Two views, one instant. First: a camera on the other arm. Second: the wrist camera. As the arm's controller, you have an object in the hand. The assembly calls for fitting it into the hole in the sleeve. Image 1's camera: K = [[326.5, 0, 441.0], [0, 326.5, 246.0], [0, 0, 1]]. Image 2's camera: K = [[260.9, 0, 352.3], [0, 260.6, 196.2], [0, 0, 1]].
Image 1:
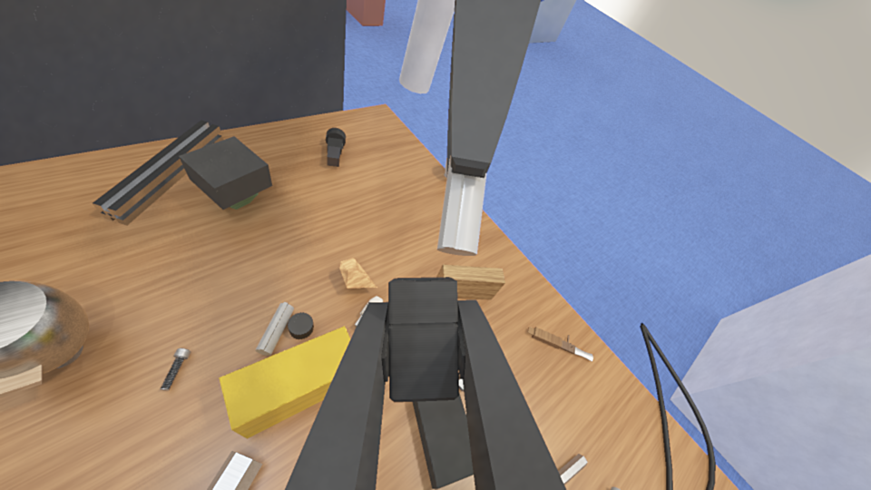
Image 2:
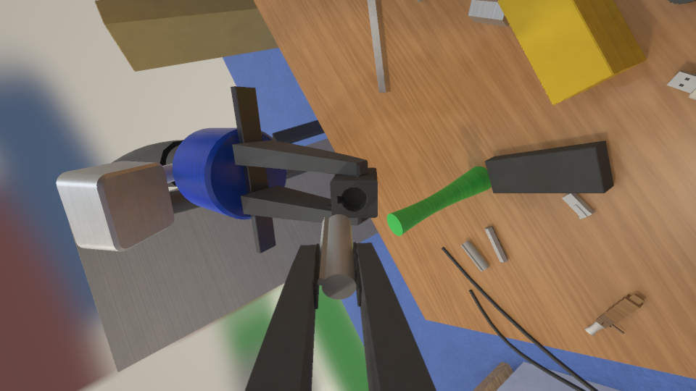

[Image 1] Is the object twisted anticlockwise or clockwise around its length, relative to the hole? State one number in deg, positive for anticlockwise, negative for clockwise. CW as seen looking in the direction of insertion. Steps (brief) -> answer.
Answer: Across its tip, its midline runs from (438, 250) to (475, 253)
Matched to the hole, that would run from (437, 249) to (476, 255)
So it's rolled about 26° clockwise
Answer: -26
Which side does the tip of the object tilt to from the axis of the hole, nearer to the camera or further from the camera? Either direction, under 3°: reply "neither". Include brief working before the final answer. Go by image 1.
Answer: If it were straight, the object would be seen about 91° from end-on
It's seen about 99° from end-on
Its back end leans 99 - 91 = 8° further from the camera, so its tip points nearer to the camera
Answer: nearer
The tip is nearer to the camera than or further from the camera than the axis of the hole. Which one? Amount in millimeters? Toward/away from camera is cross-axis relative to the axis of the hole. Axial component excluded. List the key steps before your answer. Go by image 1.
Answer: Image 1: tip at (456, 252), hole at (422, 279)
Image 2: tip at (338, 224), hole at (354, 199)
Let g be the gap along the axis, d the offset away from image 1's camera, and s the offset to the right in image 1
s ≈ 10.8 mm
In image 1 it looks 8.1 mm out along the axis: 1.0 g + 0.06 d = 8.1
In image 2 it looks -4.8 mm across the axis (right is positive): 0.98 d + 0.18 s = -4.8
Solving: g = 8.5 mm, d = -6.9 mm
Answer: 6.9 mm nearer
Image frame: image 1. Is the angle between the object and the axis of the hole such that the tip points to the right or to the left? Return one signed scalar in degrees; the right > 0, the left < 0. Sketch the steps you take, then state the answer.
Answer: Tip at (456, 252)
20 mm back along its center line: (464, 190)
If it were straight, that would be at (455, 187)
The difference has a component of 9.7 px to the right
At about 3.2 px/mm, that's 9.7 / 3.2 = 3.0 mm
Its back end leans asin(3.0 / 20) = 9° that way, so its tip points to the left
Answer: -9
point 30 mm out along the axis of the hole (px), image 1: (421, 188)
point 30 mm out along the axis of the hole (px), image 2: (349, 222)
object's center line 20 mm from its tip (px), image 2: (338, 250)
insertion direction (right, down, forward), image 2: [0.07, -0.30, 0.95]
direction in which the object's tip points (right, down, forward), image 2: [-0.05, -0.44, 0.90]
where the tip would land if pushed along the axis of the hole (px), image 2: (340, 218)
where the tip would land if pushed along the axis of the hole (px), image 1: (457, 280)
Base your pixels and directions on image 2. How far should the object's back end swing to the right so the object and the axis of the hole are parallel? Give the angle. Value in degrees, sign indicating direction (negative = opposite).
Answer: -9
